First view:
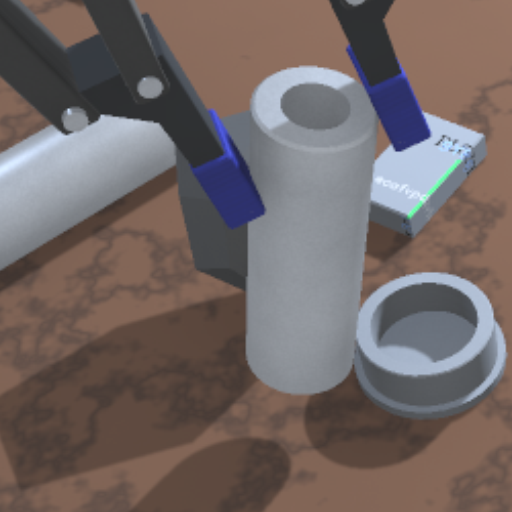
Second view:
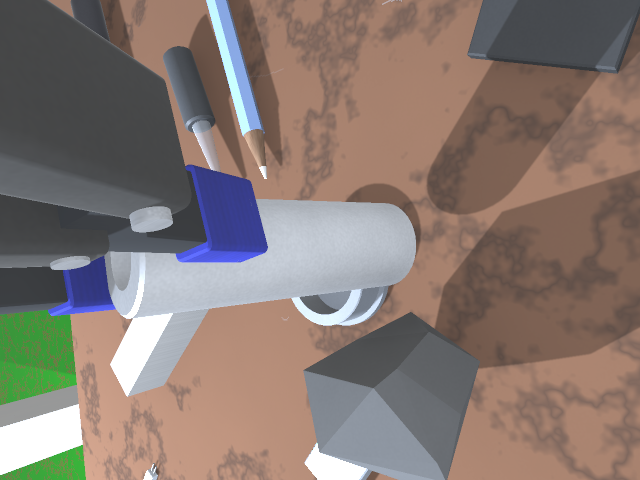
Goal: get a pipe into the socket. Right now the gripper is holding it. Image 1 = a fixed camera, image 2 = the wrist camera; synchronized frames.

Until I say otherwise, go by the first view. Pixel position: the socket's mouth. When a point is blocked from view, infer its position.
[424, 322]
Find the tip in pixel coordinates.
[300, 353]
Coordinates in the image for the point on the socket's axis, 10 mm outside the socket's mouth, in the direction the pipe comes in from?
[419, 296]
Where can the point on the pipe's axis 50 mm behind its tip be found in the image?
[309, 209]
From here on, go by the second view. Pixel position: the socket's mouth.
[321, 277]
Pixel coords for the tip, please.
[383, 244]
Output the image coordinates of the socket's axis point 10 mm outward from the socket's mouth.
[304, 279]
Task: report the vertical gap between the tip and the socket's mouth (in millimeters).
6 mm
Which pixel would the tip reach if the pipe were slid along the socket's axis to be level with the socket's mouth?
[392, 243]
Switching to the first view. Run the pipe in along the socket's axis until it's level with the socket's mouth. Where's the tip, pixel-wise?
[304, 367]
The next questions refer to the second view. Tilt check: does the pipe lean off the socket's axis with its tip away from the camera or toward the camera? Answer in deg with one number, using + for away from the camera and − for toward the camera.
-13
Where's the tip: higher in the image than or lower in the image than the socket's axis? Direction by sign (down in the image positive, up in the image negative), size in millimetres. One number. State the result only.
-9
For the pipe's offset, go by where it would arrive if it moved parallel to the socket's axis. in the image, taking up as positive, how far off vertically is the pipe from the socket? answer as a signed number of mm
+9 mm
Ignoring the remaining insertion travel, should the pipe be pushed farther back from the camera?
Yes.
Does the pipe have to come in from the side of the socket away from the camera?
No
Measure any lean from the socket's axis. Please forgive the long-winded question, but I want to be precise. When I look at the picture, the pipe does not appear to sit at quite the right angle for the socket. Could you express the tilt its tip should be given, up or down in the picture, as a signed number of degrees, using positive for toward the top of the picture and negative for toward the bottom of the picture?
+2°
